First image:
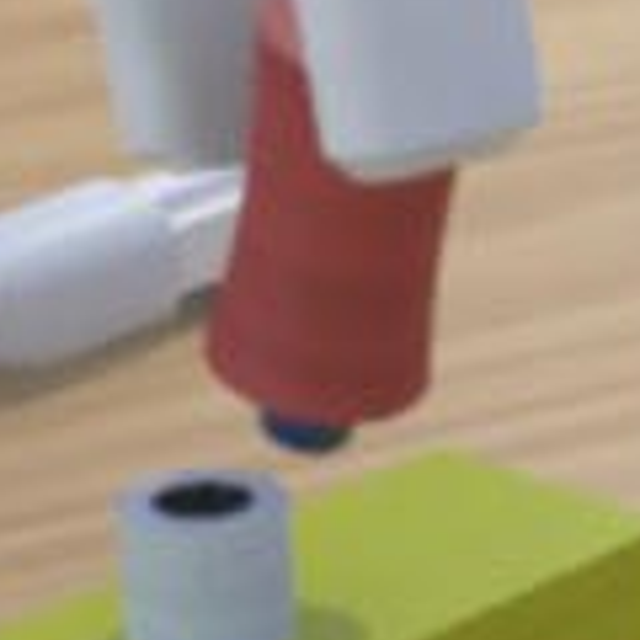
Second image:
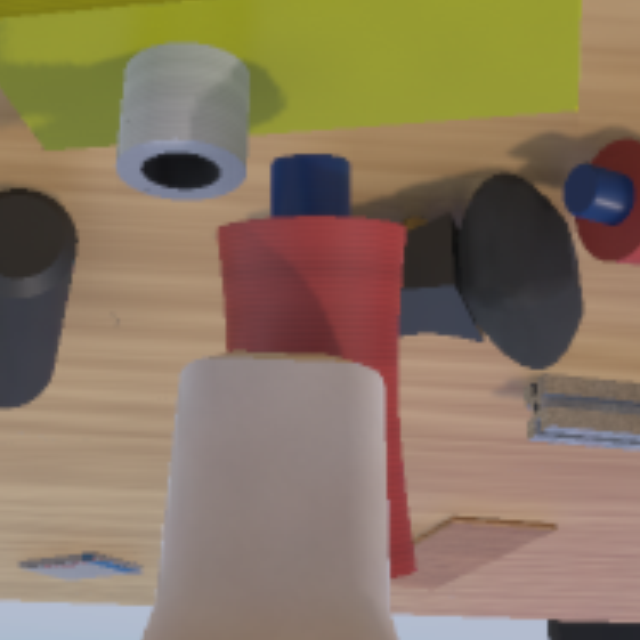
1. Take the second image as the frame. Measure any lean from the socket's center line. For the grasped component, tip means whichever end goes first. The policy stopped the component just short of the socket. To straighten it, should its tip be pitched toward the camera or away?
Its tip should be pitched away from the camera.
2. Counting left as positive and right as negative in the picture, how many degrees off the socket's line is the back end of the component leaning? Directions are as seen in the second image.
-2.0°
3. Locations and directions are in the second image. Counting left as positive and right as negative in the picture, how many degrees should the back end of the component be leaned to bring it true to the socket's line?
2.0°
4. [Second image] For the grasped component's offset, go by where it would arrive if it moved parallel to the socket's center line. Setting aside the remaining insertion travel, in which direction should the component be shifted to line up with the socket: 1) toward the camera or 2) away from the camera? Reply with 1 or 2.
2
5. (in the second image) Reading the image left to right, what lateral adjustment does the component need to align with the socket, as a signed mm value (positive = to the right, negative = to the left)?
-11.1 mm
